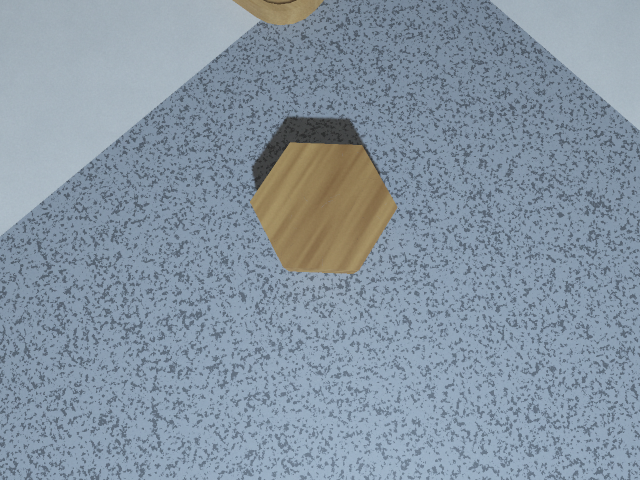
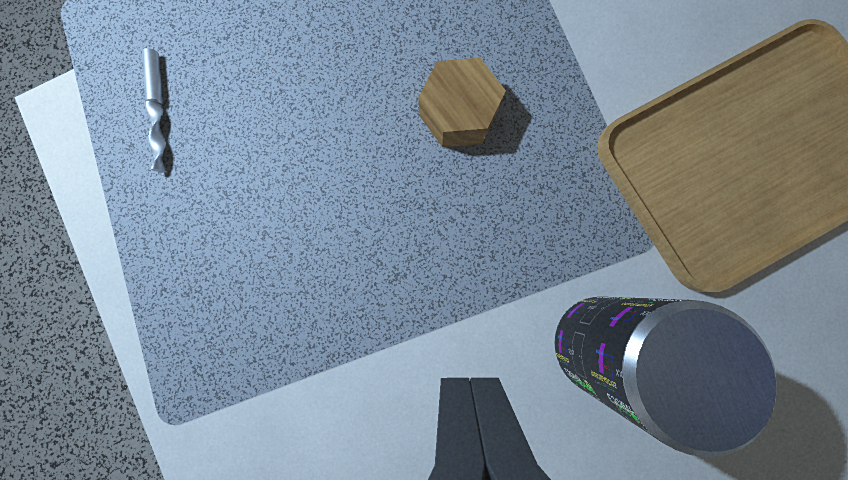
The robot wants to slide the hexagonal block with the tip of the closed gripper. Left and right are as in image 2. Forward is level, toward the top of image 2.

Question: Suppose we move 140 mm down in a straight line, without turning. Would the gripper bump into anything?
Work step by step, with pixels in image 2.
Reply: Path of the gripper's tip: (469, 400) to (447, 336)
Height above the table: 189 mm to 48 mm
Nothing is in the way.
Answer: No
